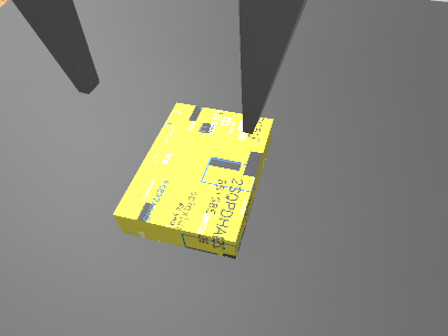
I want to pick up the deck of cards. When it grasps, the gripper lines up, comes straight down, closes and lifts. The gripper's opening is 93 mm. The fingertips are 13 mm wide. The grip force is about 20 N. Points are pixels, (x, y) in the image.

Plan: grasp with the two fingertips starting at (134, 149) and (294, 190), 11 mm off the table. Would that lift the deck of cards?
Yes
